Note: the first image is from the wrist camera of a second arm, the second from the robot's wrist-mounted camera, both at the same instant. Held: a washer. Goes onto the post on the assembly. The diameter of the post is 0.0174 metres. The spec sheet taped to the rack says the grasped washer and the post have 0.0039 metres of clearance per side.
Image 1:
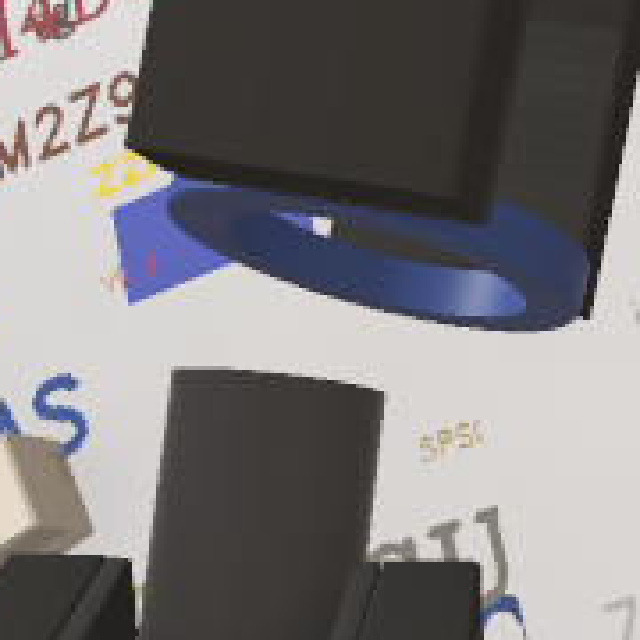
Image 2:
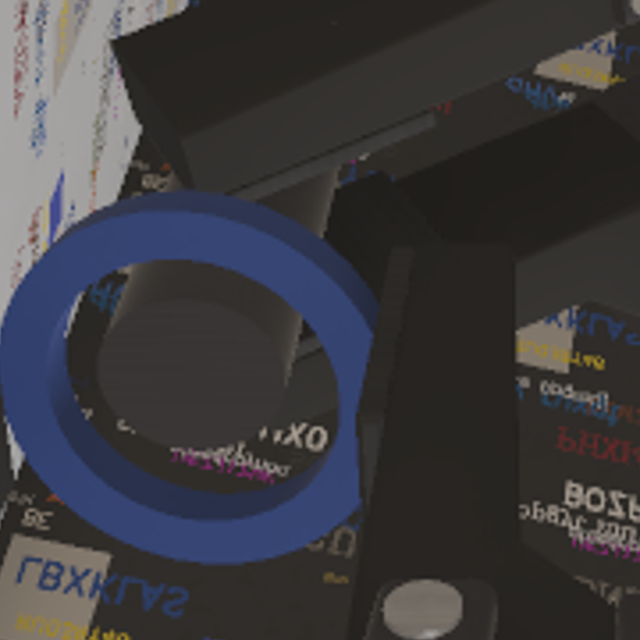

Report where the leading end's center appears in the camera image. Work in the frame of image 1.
(374, 267)
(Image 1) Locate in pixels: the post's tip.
(280, 382)
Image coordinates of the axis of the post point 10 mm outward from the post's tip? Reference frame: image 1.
(294, 264)
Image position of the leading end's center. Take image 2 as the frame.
(207, 368)
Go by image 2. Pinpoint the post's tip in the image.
(191, 376)
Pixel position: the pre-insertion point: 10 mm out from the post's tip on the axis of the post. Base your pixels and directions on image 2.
(169, 446)
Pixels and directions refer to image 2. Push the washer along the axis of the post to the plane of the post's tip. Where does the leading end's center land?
(227, 304)
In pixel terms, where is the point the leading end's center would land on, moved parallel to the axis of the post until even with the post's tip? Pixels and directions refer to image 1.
(360, 384)
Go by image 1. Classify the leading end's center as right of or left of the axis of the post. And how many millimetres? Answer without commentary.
6.4 mm right
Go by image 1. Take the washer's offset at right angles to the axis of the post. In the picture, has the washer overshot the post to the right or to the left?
It has overshot to the right.
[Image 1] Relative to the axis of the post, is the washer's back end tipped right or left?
right
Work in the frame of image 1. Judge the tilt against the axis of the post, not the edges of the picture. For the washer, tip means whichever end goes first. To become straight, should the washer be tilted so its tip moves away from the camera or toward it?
It should be tilted so its tip moves away from the camera.
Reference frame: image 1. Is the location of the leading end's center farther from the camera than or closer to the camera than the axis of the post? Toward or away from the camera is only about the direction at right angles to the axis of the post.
closer
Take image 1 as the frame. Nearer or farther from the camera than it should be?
nearer
